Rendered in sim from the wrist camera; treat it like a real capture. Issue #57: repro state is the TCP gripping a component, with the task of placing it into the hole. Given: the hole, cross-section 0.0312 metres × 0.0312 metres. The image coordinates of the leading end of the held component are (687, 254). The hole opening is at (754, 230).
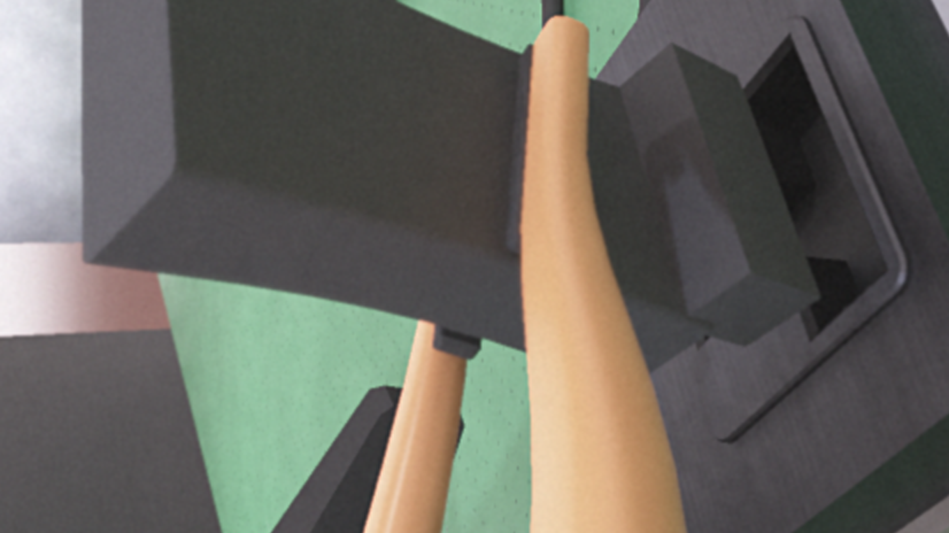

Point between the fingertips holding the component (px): (508, 108)
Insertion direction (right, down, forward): [0.84, 0.11, 0.53]
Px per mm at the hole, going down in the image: 8.6
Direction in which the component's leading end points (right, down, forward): [0.68, 0.27, 0.68]
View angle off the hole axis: 53 degrees
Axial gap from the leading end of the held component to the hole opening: 11.2 mm
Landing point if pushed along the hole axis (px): (768, 262)
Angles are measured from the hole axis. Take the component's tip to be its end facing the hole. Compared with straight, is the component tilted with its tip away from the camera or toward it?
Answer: It's tilted with its tip away from the camera.
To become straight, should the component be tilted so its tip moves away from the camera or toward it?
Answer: It should be tilted so its tip moves toward the camera.
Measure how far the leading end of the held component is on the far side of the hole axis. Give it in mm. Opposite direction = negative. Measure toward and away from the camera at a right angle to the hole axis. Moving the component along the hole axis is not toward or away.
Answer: -3.2
